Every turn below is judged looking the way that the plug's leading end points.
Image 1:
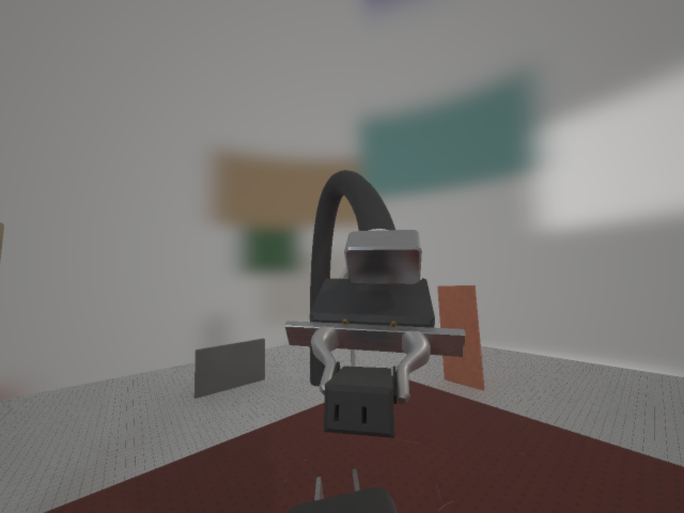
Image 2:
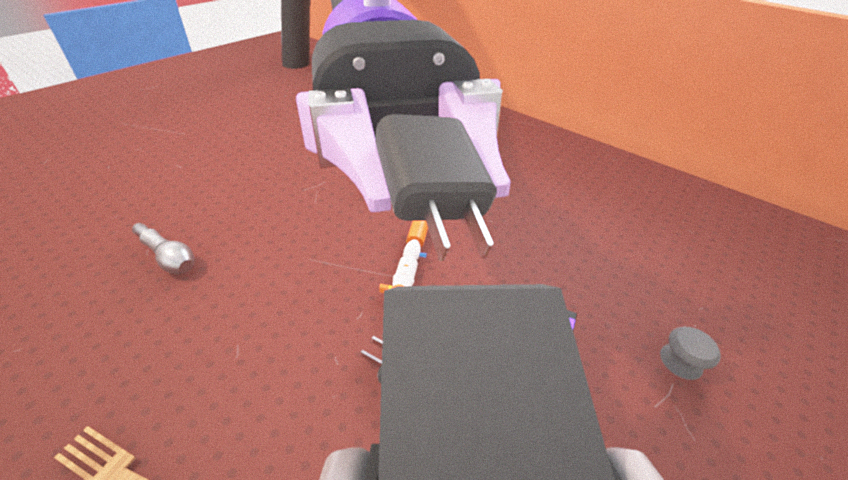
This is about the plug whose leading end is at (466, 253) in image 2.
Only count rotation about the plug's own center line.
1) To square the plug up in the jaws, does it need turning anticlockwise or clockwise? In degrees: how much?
10 degrees clockwise
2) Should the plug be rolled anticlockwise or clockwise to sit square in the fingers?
Clockwise
